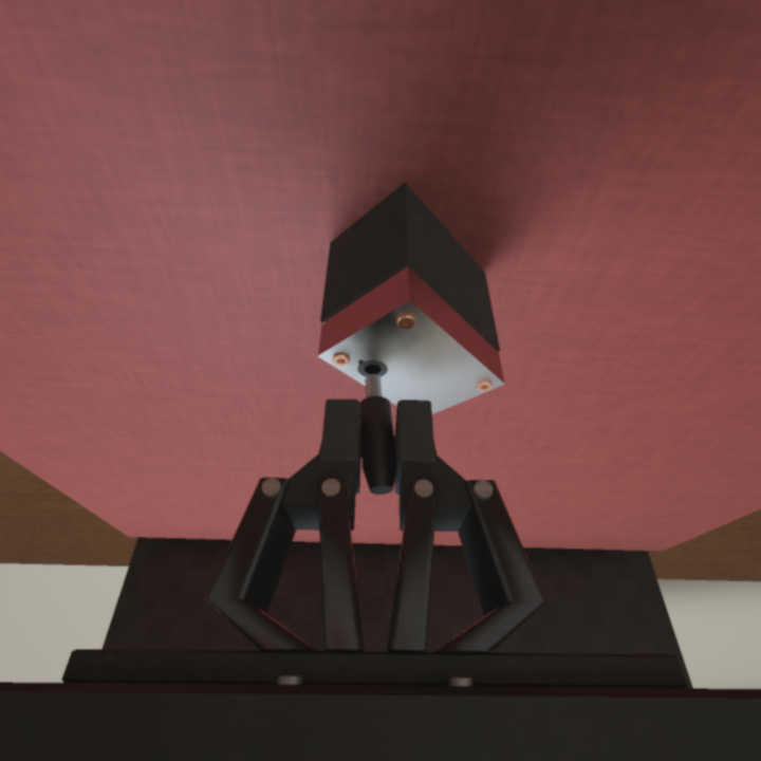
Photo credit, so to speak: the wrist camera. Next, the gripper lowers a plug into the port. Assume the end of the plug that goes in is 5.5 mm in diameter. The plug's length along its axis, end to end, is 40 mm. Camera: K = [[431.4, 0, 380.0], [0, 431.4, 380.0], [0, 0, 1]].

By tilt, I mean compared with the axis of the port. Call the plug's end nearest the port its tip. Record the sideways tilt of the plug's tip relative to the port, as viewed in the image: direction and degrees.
Left, 5°
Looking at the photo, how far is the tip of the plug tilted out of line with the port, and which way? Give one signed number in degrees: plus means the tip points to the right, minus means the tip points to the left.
-5°
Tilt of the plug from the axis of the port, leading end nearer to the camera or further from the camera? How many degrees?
1° further
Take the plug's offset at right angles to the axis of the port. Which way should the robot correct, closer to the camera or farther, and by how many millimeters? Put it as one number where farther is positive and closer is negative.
+1 mm
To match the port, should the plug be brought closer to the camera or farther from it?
Farther
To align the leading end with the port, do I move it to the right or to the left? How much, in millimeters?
0 mm
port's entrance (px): [372, 369]
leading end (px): [372, 377]
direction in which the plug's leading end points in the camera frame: [-0.08, -0.81, 0.58]
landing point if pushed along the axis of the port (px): [372, 367]
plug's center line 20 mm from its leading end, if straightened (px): [371, 429]
